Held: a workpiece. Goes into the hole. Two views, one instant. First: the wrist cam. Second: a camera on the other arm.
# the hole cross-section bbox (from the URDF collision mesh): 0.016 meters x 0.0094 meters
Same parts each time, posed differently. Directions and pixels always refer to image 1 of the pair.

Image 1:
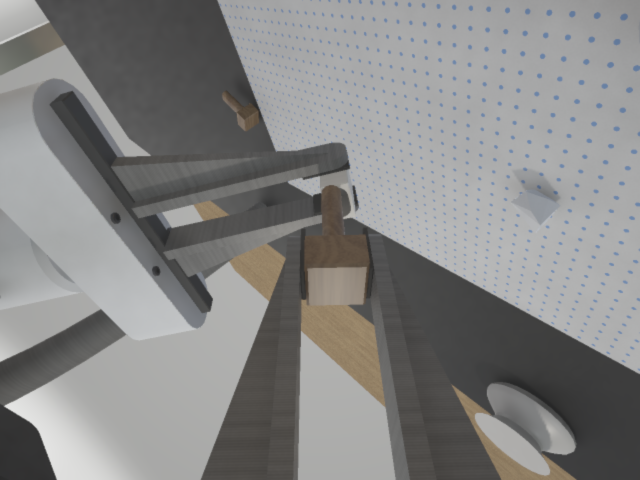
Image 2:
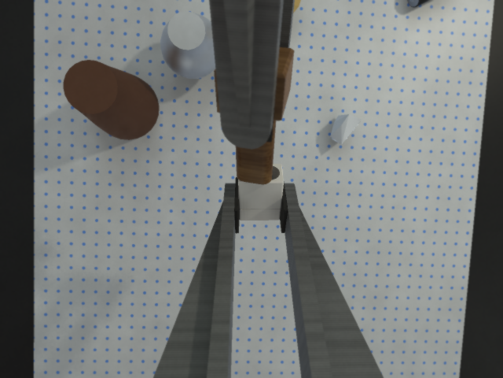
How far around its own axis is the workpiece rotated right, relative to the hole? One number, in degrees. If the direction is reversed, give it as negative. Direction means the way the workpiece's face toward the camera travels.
13

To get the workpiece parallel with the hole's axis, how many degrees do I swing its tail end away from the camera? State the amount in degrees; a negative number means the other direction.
0

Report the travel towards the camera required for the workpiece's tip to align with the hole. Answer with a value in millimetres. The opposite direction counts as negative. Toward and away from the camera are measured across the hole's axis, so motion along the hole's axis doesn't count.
-2

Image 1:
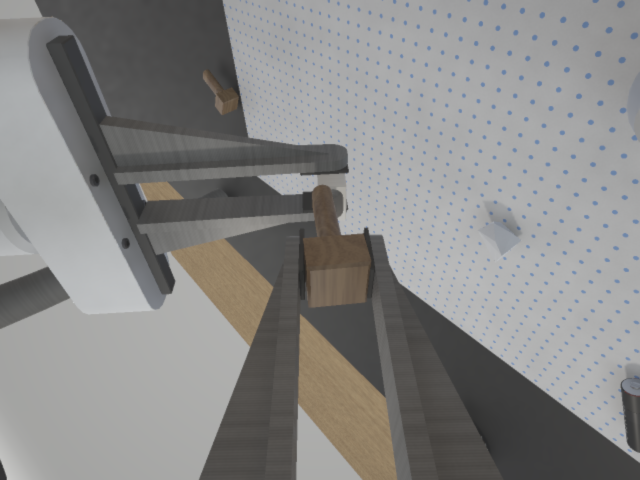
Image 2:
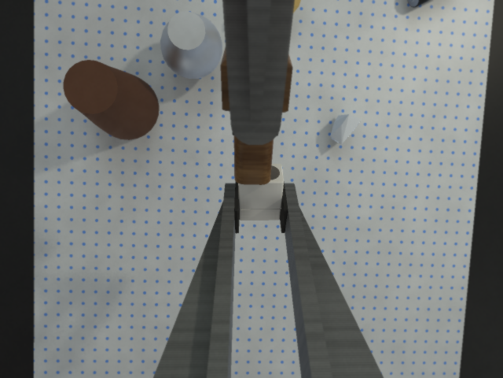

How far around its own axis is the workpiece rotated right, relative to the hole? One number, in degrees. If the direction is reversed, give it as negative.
1

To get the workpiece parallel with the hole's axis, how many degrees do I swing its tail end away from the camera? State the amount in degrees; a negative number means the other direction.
-1

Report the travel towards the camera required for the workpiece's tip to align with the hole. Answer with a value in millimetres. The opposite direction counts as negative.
-4

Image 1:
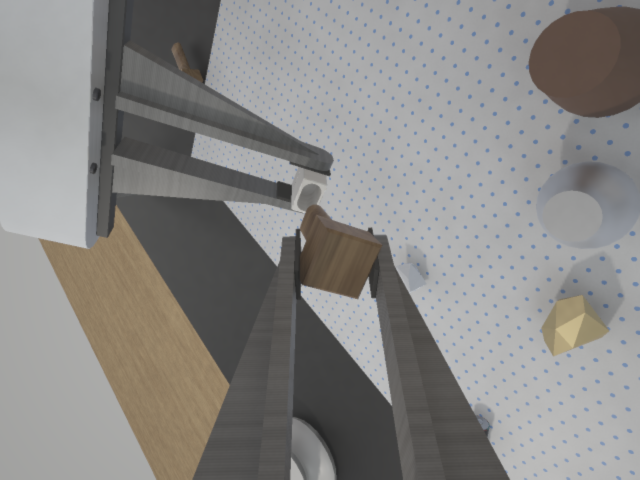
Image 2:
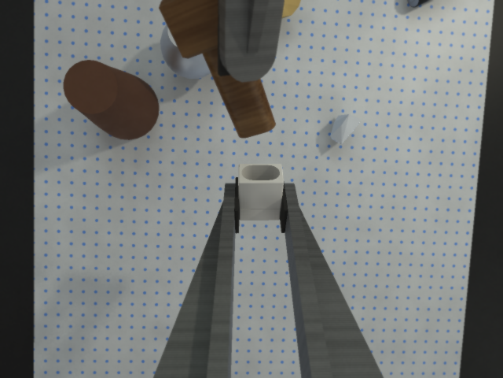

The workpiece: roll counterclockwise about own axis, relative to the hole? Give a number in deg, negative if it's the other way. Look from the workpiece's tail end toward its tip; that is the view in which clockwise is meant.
-3

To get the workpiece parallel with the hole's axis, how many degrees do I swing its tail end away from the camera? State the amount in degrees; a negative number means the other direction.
17

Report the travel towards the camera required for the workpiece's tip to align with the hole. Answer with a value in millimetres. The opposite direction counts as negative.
-2

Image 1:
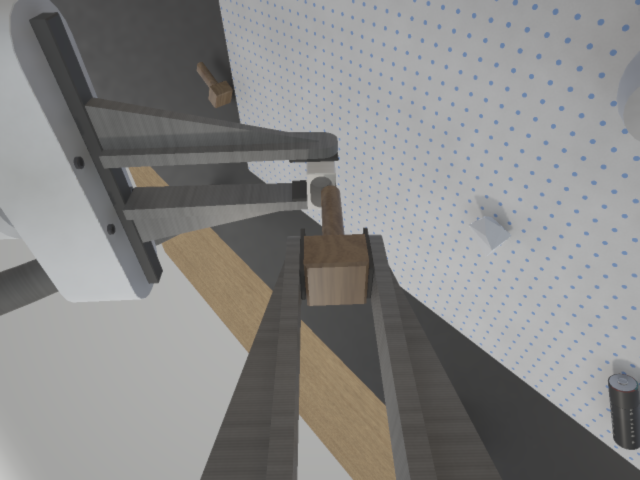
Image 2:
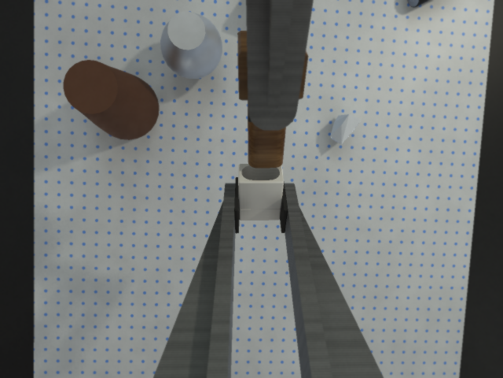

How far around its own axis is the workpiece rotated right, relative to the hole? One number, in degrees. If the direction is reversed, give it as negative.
-1

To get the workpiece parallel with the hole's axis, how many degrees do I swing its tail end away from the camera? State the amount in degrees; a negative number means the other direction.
0

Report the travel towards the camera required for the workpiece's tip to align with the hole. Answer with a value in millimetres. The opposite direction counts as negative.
2
